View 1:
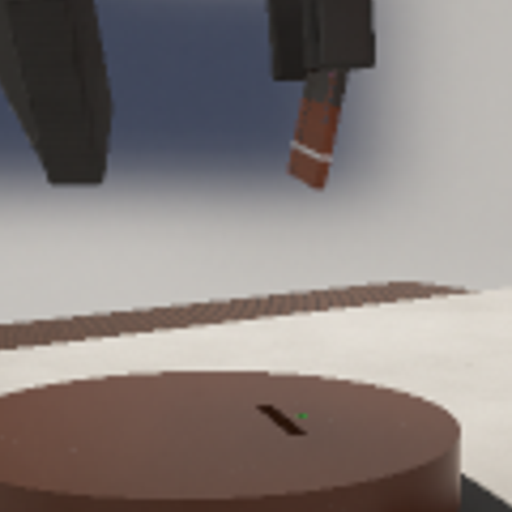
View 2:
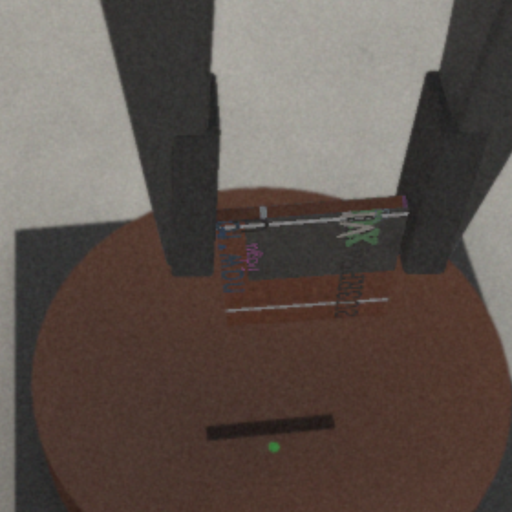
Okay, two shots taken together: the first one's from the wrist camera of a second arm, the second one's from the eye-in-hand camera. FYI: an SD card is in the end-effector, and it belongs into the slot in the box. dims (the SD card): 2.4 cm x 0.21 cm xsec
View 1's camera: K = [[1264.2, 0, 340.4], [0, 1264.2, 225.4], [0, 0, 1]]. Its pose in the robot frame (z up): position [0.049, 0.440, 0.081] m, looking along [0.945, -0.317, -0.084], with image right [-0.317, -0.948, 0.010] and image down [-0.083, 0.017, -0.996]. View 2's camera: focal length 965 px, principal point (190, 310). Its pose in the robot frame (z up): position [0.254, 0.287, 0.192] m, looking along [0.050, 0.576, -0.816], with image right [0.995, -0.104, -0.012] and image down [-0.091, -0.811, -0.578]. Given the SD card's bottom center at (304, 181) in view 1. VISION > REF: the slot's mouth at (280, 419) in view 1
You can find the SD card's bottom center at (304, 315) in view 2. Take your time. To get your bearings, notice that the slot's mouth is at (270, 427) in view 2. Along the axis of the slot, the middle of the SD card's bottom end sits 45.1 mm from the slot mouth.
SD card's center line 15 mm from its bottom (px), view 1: (320, 103)
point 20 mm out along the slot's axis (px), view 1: (280, 315)
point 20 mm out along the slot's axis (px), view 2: (276, 373)
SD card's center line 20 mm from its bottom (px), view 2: (308, 254)
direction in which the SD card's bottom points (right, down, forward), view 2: [0.08, 0.42, 0.90]
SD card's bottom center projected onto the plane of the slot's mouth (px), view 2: (284, 449)
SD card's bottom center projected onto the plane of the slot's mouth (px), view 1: (303, 415)
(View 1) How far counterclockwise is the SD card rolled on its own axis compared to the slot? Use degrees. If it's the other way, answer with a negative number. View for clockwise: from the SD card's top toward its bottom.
-4.2
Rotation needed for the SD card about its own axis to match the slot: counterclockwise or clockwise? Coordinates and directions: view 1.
counterclockwise
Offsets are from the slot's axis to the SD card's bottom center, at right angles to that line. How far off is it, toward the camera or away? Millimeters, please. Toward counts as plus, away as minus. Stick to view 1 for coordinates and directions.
-3 mm
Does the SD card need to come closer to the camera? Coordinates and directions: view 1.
Yes.
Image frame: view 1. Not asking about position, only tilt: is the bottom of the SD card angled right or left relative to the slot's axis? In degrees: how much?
left, 11.0°
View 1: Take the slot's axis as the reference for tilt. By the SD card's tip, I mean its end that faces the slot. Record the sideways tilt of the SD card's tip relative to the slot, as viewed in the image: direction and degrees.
Left, 11.0°
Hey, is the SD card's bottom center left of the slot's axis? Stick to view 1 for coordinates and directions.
no
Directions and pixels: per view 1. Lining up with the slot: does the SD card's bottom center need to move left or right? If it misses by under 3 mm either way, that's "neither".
left
